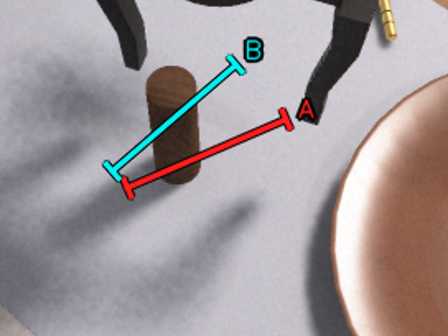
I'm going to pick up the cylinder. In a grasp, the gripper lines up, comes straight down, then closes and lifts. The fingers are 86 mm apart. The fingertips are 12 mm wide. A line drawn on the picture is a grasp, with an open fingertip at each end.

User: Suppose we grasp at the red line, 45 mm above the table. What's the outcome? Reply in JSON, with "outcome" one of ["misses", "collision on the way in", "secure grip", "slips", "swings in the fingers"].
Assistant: {"outcome": "misses"}
